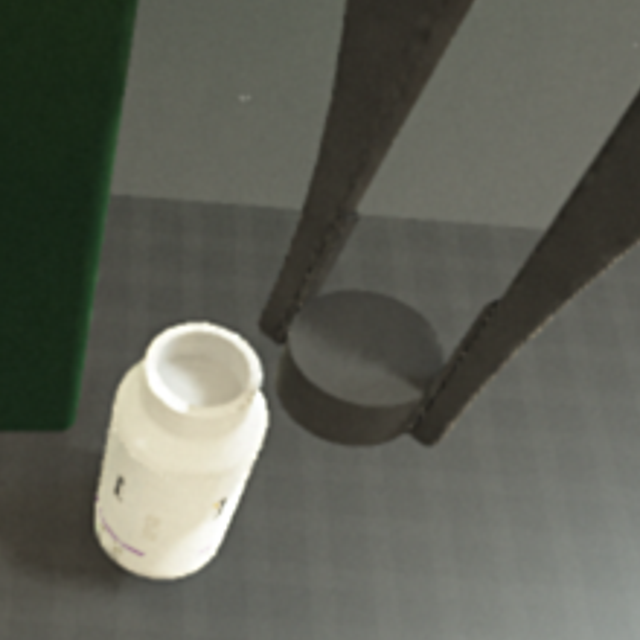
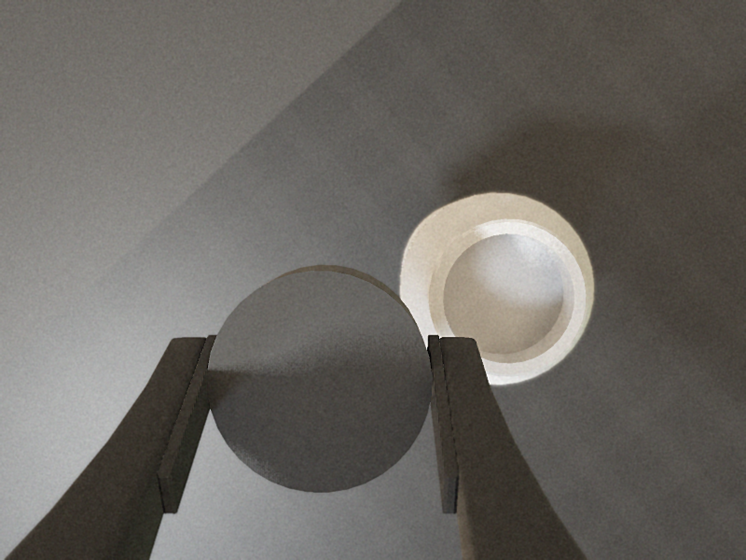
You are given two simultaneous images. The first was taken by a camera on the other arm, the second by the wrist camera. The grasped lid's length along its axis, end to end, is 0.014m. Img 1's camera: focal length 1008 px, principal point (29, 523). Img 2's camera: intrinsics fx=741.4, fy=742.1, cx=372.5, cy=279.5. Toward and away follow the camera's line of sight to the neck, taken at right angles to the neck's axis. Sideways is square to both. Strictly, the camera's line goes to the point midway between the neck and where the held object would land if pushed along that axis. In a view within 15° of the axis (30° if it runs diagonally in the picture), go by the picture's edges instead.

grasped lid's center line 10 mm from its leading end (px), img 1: (360, 358)
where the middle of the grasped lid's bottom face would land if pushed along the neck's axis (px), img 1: (329, 424)
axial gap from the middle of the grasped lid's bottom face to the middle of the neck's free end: 13.6 mm
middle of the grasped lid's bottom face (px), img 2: (325, 363)
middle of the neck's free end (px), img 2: (508, 298)

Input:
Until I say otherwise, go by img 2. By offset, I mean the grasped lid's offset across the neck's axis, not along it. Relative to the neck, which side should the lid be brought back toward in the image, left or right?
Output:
Right

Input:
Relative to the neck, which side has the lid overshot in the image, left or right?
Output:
Left

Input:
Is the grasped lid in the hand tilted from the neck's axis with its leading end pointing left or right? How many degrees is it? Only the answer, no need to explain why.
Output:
left, 3°

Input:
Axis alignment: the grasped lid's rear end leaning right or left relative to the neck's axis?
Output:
right
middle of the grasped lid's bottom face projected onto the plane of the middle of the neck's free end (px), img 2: (334, 348)
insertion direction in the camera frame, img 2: [0.05, -0.08, 1.00]
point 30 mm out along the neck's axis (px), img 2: (538, 322)
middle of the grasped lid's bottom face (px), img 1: (347, 388)
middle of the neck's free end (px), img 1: (203, 368)
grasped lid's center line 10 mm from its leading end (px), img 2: (321, 377)
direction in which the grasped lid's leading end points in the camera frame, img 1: [0.00, 0.52, 0.85]

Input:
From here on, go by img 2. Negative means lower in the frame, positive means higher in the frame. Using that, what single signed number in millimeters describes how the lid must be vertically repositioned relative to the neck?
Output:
+9.1 mm

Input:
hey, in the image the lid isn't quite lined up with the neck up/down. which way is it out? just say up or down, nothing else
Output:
down
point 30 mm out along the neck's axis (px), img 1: (229, 279)
